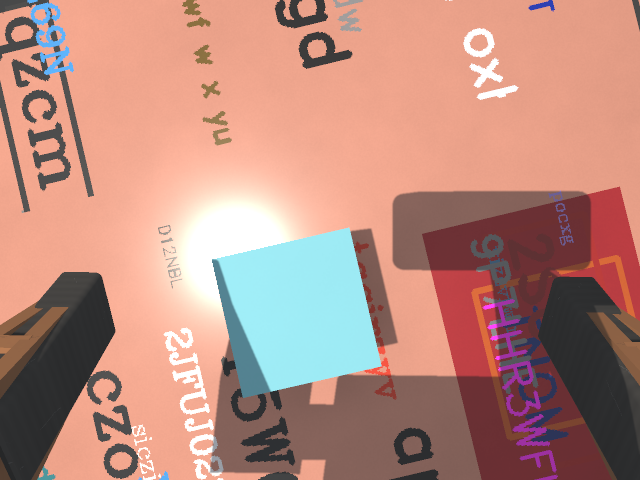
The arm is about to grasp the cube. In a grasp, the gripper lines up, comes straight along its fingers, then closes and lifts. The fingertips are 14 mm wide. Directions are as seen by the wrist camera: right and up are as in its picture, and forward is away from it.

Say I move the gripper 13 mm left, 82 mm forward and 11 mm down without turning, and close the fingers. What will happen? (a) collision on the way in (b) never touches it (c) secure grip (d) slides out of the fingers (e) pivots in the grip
c

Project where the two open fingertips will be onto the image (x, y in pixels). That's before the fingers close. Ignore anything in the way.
[164, 304] and [416, 306]
